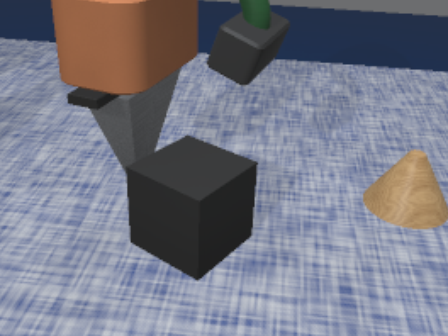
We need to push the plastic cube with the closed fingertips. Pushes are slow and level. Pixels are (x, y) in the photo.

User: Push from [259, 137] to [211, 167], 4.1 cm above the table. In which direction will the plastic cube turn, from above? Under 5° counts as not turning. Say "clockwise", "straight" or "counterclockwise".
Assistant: straight

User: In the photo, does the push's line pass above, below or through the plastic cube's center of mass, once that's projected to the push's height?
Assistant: Through it

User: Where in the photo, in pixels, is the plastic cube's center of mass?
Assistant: [192, 203]

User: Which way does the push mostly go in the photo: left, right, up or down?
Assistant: left
